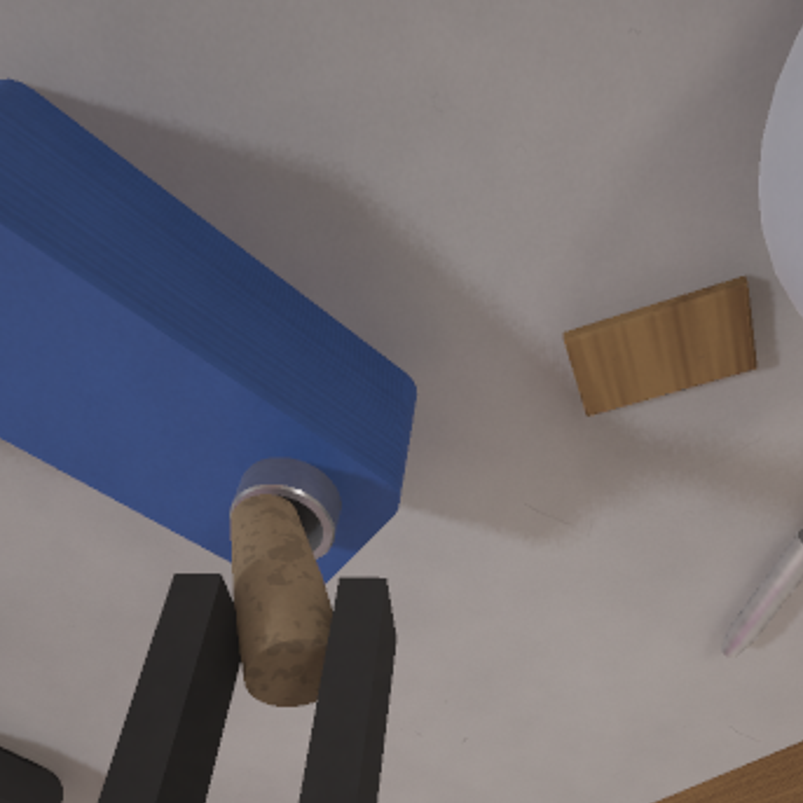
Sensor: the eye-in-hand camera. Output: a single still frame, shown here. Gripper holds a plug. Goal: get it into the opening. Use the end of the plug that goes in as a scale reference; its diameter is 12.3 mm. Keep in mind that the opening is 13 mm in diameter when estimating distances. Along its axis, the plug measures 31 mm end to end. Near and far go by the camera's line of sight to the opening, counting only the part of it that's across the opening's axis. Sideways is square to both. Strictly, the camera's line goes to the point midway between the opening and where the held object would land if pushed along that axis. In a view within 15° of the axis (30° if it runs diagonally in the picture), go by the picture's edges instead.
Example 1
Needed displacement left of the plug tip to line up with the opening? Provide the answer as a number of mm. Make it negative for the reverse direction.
-2.8
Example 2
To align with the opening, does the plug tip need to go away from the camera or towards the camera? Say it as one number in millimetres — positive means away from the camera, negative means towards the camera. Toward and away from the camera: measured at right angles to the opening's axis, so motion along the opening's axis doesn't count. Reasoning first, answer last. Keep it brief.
Tip at (264, 520), opening at (282, 527)
Gap along the axis ≈ 5.5 mm
Pushed straight in, it lands at (272, 497)
Its miss has a component of 25.2 px towards the camera
Scale that way ≈ 4.73 px/mm
Offset = 25.2 / 4.73 = 5.3 mm
Answer: +5.3
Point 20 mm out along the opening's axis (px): (255, 618)
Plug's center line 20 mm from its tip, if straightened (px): (233, 618)
